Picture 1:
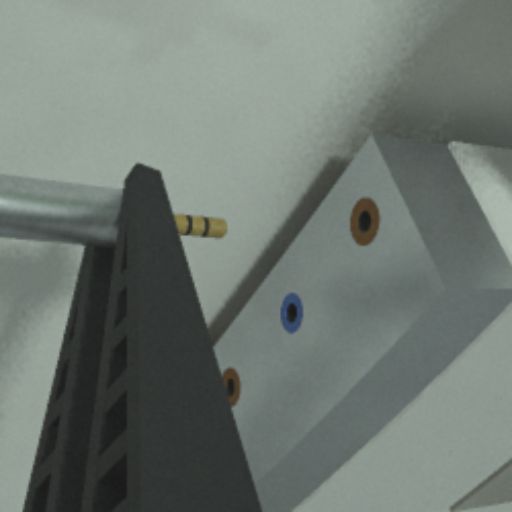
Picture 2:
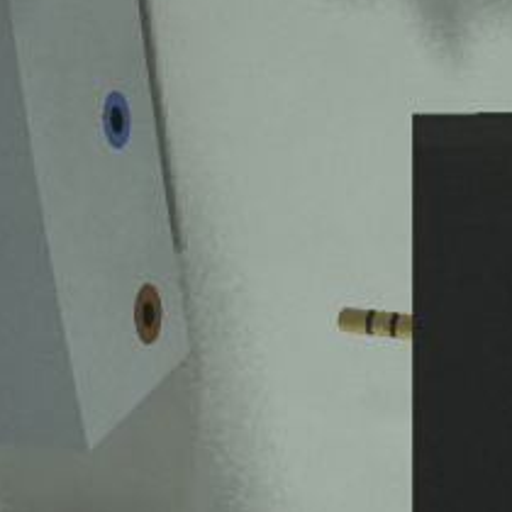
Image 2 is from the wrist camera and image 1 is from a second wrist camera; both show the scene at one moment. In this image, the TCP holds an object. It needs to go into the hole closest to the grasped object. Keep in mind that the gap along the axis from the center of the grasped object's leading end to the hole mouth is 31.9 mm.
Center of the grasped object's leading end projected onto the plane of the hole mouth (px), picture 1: (369, 238)
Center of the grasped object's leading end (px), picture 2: (340, 318)
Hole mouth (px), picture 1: (364, 221)
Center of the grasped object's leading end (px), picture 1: (223, 228)
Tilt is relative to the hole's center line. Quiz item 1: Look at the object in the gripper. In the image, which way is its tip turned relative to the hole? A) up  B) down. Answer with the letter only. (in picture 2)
A
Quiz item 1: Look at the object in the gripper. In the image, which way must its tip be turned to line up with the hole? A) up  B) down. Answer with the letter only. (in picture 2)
B
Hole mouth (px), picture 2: (148, 314)
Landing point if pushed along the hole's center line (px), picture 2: (137, 318)
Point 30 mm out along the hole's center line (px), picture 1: (229, 211)
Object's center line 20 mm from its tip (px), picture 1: (124, 219)
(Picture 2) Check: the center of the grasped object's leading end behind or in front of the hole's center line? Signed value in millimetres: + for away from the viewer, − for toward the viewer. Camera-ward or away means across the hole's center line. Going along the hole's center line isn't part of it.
-3.6
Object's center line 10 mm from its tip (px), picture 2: (409, 326)
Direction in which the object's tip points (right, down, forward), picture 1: [0.85, 0.16, 0.51]
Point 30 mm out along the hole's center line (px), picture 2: (335, 313)
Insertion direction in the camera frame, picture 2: [-0.96, 0.07, 0.27]
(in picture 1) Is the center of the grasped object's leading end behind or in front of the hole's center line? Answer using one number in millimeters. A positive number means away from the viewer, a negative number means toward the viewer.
-2.0
